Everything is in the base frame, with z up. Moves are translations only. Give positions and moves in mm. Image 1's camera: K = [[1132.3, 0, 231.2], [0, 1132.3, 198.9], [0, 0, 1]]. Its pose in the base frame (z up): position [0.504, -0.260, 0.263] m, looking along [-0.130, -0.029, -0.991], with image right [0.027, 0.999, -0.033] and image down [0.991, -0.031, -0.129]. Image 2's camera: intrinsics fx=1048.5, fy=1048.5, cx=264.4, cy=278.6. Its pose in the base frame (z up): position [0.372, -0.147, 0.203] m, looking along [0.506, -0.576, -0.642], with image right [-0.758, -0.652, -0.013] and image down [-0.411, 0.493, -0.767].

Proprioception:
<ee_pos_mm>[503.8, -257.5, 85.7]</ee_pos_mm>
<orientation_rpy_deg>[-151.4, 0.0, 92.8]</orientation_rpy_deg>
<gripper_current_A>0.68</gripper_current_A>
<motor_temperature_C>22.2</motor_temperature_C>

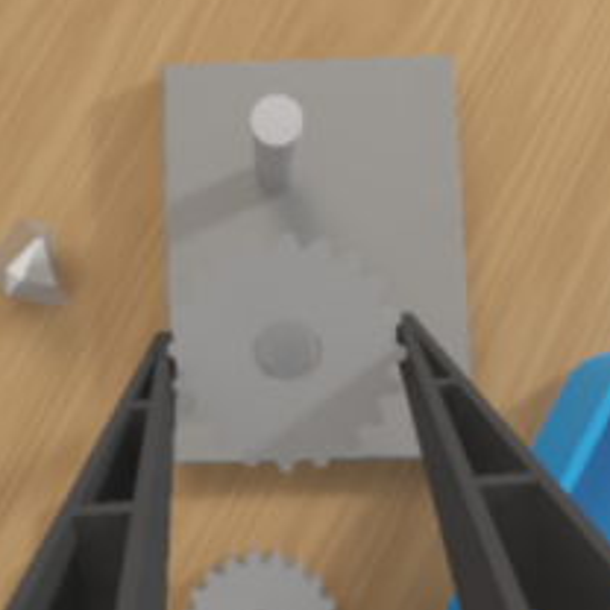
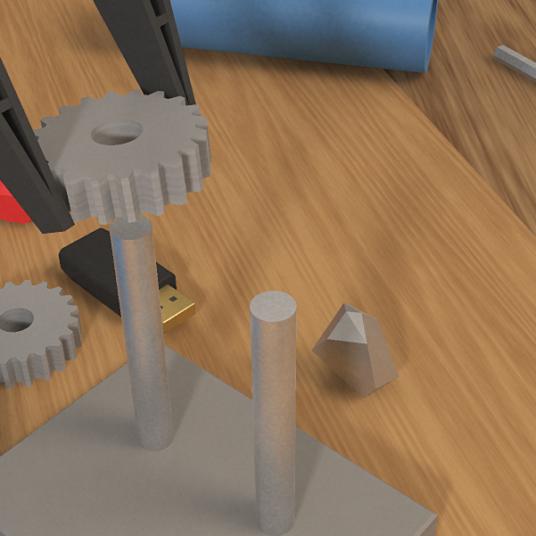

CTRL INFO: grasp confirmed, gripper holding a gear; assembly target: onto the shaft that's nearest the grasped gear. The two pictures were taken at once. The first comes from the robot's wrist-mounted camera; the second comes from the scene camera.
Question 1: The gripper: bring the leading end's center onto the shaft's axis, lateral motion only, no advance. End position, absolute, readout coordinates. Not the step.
[503.8, -257.5, 85.7]
